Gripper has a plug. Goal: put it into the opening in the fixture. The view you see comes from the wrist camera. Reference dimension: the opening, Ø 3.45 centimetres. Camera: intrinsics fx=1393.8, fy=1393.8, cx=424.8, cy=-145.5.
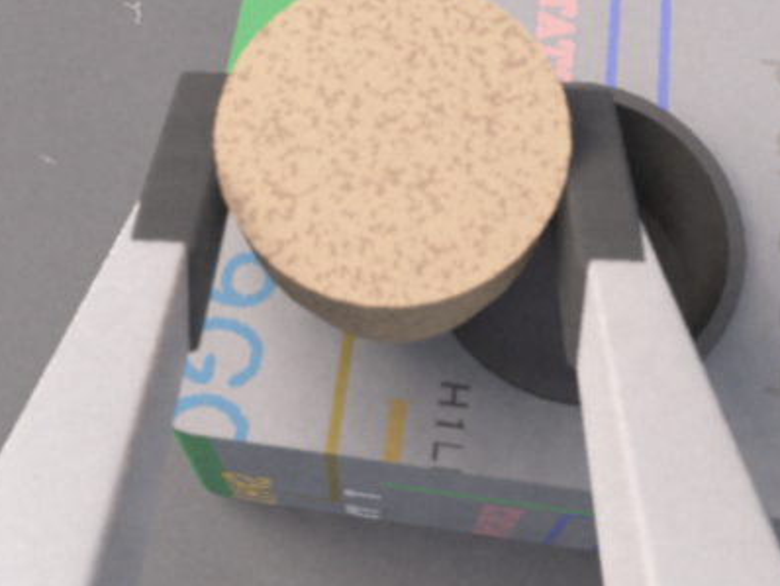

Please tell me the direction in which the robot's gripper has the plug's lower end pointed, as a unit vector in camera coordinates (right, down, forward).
[-0.01, 0.58, 0.82]

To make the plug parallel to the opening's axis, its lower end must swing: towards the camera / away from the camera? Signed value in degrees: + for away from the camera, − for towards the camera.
+1.2

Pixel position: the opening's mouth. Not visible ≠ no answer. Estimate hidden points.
(582, 231)

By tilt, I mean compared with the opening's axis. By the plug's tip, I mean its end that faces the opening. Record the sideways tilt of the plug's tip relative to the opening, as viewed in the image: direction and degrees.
Right, 2.1°

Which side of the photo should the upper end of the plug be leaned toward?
The right.

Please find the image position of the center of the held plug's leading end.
(395, 218)

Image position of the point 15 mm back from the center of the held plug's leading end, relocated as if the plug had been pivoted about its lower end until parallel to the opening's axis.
(398, 171)

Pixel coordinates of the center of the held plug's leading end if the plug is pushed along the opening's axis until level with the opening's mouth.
(394, 228)

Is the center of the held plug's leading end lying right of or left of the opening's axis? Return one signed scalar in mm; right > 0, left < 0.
-21.5

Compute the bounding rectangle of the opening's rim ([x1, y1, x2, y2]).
[436, 95, 728, 384]

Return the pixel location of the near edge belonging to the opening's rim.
(555, 379)
